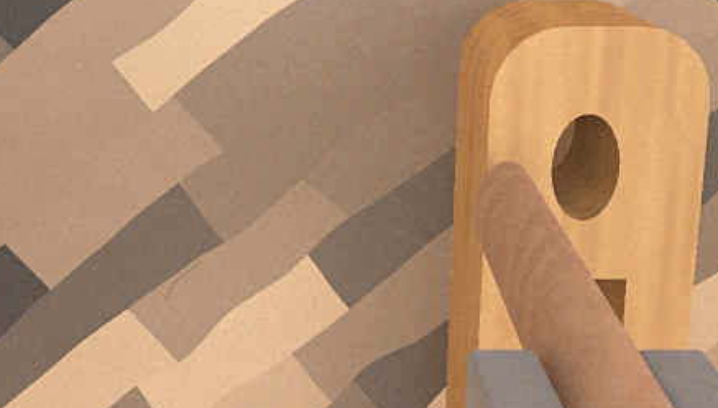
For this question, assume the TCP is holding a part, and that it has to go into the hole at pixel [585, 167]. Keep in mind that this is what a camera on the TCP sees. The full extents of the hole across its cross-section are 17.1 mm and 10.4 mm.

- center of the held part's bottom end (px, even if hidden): x=505, y=210
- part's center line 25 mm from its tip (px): x=541, y=283
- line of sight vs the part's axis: 24°
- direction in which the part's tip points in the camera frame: [0.05, -0.20, 0.98]
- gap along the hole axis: 3 mm
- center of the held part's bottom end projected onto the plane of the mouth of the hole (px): x=500, y=203
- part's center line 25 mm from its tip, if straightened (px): x=551, y=282
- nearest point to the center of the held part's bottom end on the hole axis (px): x=591, y=173

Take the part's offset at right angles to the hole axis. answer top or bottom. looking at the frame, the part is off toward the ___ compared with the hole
bottom

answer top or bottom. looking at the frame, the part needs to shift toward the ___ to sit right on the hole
top

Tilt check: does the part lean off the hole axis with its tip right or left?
right

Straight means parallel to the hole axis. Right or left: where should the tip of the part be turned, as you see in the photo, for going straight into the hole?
left

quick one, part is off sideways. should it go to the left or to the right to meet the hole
to the right
